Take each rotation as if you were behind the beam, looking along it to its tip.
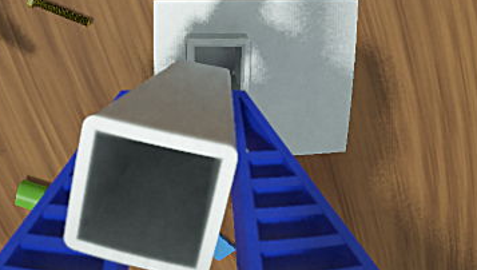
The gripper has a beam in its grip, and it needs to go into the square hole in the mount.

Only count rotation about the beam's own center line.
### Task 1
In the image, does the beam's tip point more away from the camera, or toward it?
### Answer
Away
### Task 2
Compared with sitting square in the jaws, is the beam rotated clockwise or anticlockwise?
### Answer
Clockwise
